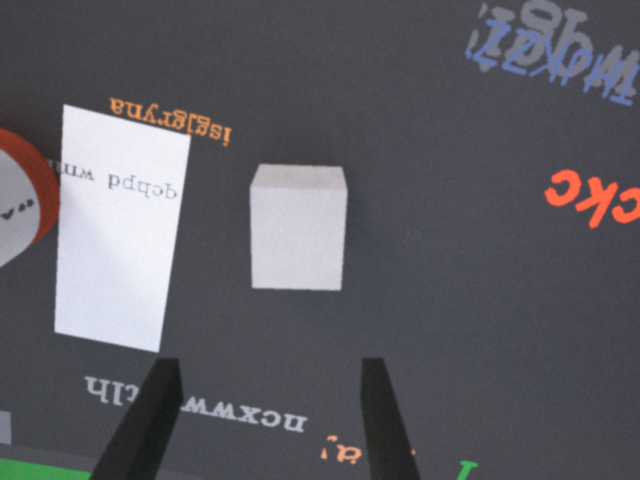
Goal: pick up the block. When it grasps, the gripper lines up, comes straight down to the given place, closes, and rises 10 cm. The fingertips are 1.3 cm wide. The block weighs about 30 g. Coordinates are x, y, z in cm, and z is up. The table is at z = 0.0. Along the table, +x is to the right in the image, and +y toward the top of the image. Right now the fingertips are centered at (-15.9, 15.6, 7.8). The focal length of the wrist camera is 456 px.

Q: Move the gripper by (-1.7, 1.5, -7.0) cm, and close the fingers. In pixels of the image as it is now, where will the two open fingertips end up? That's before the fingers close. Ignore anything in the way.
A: (180, 222) and (299, 223)

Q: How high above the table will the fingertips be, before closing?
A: 0.8 cm

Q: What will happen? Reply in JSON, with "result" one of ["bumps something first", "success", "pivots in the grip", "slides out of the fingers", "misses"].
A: {"result": "bumps something first"}

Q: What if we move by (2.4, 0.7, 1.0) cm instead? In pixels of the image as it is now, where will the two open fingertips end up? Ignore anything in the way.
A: (273, 383) and (472, 382)

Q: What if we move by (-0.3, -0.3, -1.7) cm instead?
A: (187, 346) and (343, 346)

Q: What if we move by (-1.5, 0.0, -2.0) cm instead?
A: (146, 333) and (301, 332)

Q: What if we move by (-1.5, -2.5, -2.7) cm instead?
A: (166, 385) and (304, 385)

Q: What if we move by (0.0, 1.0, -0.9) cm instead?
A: (185, 324) and (359, 323)

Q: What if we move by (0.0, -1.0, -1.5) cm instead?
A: (198, 372) and (354, 371)
